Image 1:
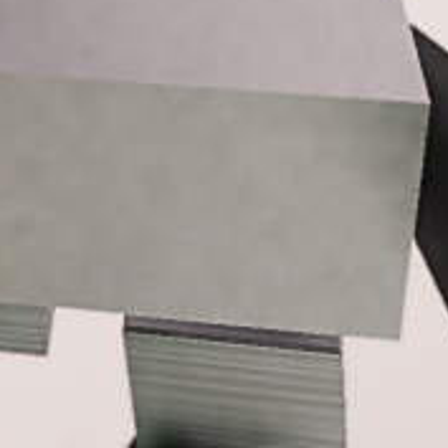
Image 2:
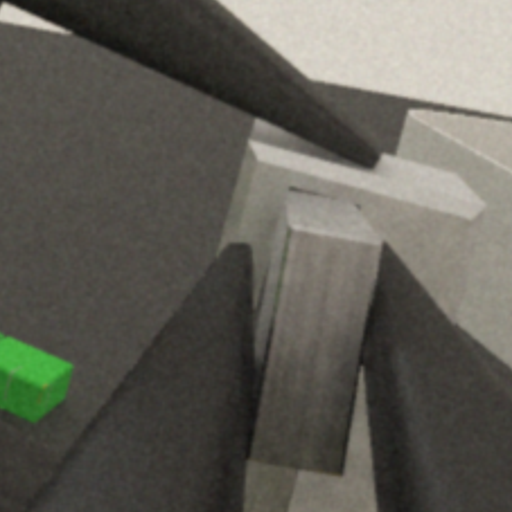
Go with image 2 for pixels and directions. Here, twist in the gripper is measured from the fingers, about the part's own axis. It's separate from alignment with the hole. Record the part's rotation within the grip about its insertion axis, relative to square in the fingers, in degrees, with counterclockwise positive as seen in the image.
-11.2°
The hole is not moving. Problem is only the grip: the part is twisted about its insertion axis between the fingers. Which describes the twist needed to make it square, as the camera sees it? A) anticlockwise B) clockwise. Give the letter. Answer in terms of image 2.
A
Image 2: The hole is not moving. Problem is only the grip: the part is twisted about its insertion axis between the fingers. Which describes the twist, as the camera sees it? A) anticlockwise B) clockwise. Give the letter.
B
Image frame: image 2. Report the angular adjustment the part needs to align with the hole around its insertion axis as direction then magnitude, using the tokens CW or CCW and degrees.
CW 4.9
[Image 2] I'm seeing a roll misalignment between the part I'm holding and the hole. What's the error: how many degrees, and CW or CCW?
4.9° CCW
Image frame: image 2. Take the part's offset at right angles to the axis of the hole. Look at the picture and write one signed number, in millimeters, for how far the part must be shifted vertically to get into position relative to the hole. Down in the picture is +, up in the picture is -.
+1.7 mm
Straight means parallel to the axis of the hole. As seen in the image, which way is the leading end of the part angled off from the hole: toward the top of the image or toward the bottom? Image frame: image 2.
bottom
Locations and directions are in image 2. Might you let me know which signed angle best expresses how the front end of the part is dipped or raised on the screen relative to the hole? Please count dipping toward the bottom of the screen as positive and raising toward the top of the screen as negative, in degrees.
+5.5°
